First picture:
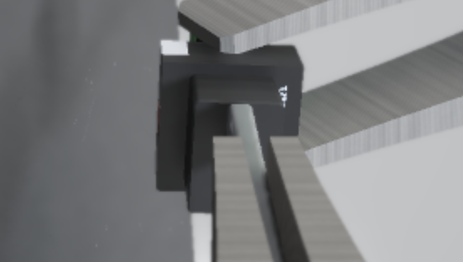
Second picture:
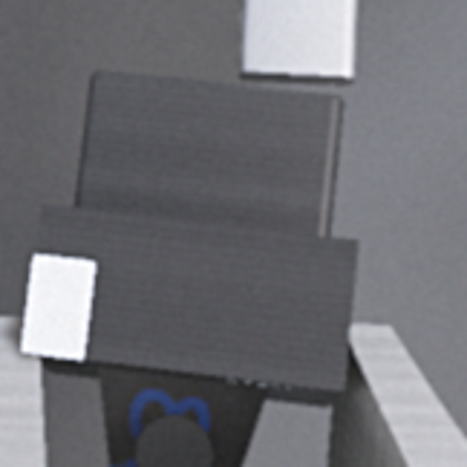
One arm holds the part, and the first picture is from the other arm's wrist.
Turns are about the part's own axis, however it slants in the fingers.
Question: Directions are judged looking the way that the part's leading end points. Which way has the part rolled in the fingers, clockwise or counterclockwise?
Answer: counterclockwise
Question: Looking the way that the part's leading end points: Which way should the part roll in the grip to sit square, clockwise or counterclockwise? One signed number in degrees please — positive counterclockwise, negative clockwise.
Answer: -7.3
